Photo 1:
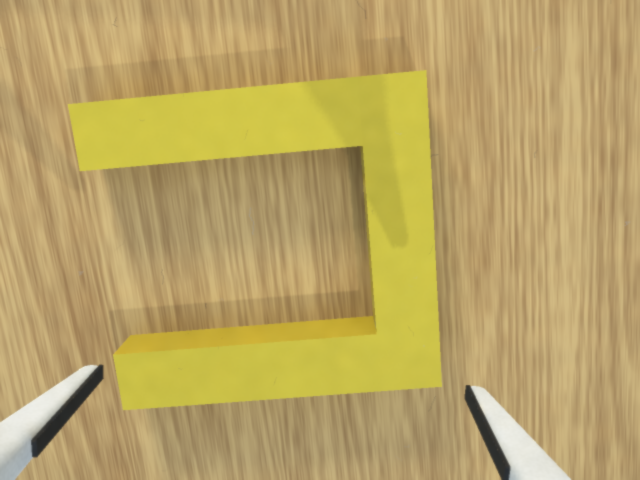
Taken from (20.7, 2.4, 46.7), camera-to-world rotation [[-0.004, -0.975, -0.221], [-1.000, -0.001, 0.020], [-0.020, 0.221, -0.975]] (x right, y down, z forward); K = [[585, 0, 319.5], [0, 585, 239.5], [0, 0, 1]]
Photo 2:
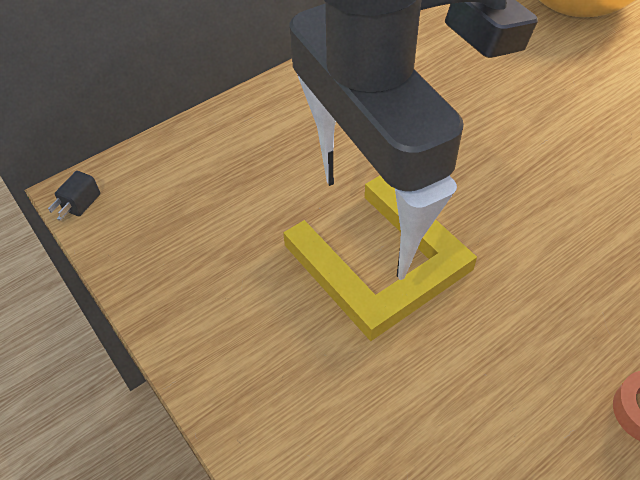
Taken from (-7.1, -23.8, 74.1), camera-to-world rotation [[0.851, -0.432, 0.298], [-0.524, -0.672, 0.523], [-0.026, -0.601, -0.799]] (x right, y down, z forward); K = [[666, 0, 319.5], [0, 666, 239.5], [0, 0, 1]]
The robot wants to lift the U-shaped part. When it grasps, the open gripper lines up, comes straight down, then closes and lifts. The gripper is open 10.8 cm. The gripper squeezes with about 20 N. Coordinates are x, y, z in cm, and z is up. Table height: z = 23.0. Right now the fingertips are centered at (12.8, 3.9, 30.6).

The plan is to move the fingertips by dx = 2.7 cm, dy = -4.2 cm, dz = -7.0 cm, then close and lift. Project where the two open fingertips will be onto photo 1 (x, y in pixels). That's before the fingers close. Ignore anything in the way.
(266, 233) and (533, 247)

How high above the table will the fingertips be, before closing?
0.6 cm

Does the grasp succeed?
Yes.

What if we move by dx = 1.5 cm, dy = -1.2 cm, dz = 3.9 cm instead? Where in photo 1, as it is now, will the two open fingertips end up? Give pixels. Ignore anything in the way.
(85, 386) and (561, 412)

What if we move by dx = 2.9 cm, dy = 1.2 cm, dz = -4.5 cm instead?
(109, 242) and (407, 258)

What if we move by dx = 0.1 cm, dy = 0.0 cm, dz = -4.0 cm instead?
(144, 321) and (440, 337)

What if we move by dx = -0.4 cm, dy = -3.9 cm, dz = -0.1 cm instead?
(235, 382) and (595, 402)
